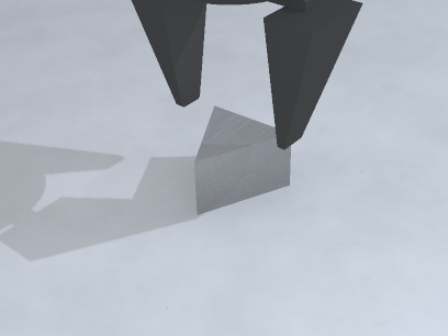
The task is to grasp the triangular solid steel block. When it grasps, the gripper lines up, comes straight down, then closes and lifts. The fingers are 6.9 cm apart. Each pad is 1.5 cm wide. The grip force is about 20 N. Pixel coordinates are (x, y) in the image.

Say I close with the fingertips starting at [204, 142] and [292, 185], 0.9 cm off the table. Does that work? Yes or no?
Yes
